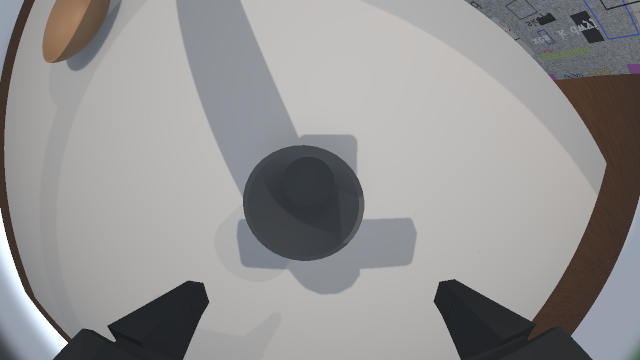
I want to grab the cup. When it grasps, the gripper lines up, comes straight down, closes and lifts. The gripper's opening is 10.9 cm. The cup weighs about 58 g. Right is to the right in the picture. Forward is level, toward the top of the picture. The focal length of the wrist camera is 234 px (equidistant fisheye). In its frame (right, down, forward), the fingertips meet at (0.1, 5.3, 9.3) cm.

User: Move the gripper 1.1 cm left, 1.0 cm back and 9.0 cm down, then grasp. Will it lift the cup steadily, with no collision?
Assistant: No.

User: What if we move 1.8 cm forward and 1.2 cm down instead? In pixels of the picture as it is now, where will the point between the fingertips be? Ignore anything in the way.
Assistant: (321, 254)

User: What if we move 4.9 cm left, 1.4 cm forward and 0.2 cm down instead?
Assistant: (212, 268)

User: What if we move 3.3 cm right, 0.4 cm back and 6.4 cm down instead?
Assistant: (368, 242)

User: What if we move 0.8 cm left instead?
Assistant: (302, 301)

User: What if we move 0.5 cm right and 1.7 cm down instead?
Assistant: (331, 279)

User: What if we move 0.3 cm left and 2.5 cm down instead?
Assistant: (315, 270)

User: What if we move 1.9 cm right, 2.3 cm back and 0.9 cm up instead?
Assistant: (361, 347)

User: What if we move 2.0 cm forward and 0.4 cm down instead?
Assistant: (321, 259)
